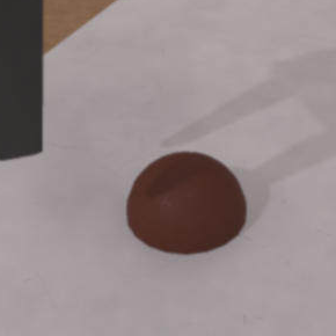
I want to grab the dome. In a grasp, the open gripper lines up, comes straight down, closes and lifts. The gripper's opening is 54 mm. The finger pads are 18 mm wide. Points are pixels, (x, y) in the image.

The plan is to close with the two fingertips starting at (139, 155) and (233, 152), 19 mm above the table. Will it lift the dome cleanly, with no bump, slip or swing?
No.
